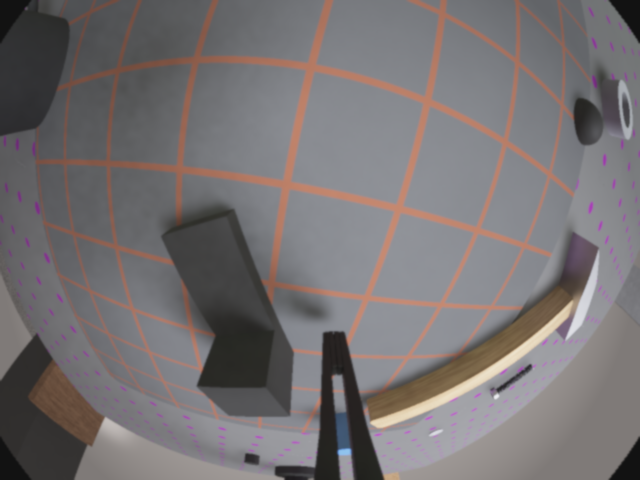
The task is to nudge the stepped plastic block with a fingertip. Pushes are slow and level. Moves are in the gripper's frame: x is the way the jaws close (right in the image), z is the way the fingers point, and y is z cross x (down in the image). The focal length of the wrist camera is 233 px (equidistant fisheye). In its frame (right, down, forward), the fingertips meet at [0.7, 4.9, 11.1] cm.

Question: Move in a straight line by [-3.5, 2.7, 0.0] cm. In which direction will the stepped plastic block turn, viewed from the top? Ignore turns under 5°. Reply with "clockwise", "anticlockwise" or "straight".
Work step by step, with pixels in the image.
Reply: The push goes from [333, 335] to [270, 365].
In the image, it goes mostly left.
The center of mass is at [242, 345]. Projected to the push's height, it's at [244, 337].
The push's line passes below the center of mass.
Pushing left, below the center of mass, turns it clockwise.
Answer: clockwise
